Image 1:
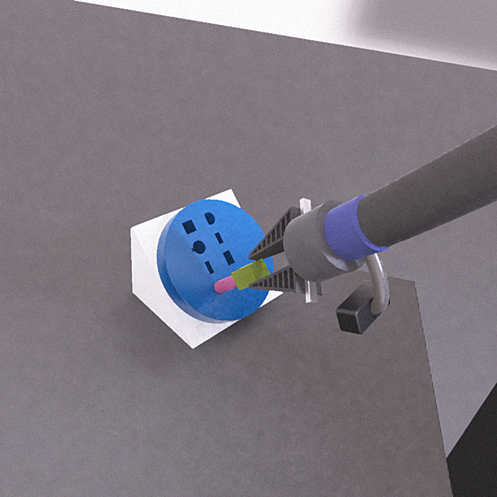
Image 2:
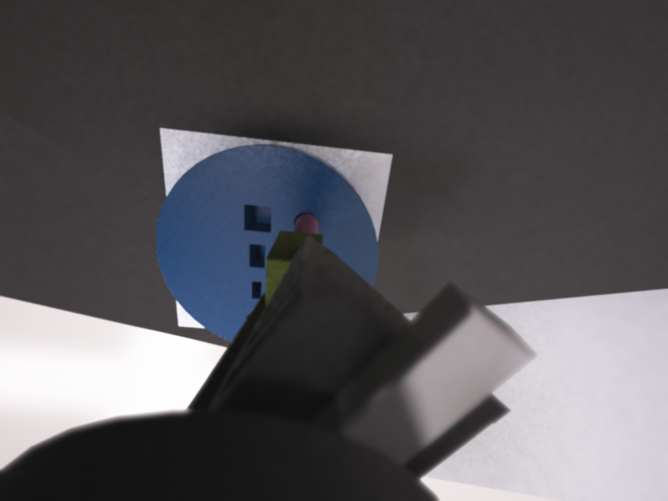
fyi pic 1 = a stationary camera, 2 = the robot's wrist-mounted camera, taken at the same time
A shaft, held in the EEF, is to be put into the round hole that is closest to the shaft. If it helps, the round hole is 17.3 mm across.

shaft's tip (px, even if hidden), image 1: [219, 287]
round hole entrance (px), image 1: [219, 287]
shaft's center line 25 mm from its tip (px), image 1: [229, 283]
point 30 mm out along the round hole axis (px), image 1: [231, 282]
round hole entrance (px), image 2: [305, 223]
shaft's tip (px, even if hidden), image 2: [307, 224]
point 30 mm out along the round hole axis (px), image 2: [302, 236]
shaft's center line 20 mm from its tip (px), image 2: [305, 233]
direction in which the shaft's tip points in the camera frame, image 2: [-0.02, -0.36, 0.93]
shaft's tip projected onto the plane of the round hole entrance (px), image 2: [307, 224]
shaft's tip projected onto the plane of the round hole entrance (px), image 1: [218, 287]
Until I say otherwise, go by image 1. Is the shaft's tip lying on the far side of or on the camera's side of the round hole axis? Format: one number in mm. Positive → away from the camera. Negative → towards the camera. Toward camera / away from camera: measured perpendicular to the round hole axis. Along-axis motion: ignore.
-1.1
